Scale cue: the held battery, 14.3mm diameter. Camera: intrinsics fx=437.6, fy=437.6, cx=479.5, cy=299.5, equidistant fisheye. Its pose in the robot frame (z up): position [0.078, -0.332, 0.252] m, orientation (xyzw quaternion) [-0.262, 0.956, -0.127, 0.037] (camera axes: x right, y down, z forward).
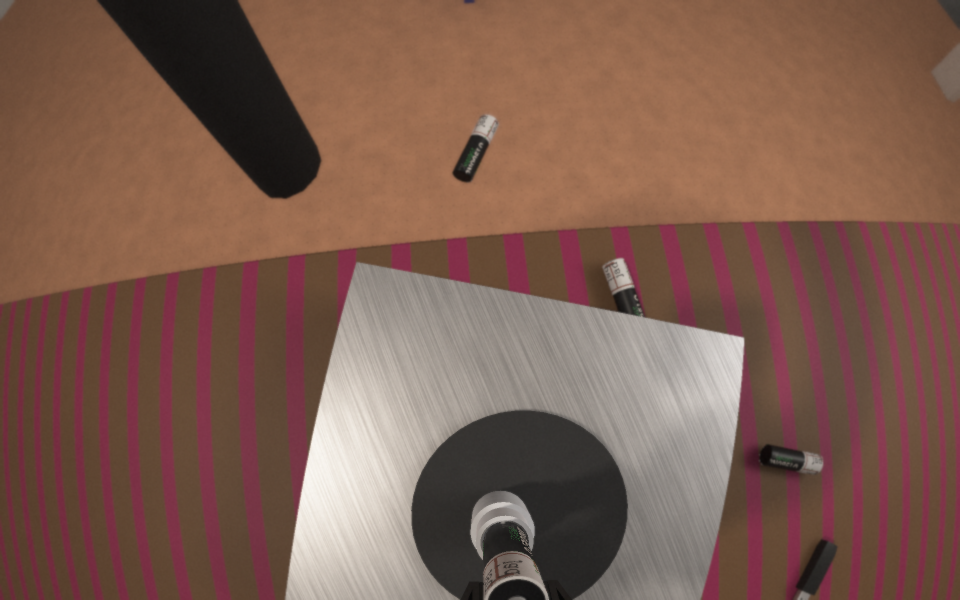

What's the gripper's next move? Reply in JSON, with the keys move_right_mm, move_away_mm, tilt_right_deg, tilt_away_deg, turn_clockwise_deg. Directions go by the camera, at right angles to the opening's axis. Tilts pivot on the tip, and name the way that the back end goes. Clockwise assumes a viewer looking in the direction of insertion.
{"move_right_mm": 0.0, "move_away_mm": 0.1, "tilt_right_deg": 0, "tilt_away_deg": 0, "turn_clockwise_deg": 0}
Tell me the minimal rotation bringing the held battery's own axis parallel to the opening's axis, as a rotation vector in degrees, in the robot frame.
[0, 0, 0]
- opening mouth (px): (504, 542)
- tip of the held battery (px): (504, 543)
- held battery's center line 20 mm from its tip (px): (508, 562)
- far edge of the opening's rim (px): (508, 562)
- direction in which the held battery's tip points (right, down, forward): [0.00, 0.26, 0.97]
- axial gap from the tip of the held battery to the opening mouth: 1.2 mm
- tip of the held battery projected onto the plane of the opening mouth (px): (504, 542)
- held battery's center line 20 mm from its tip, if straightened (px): (508, 562)
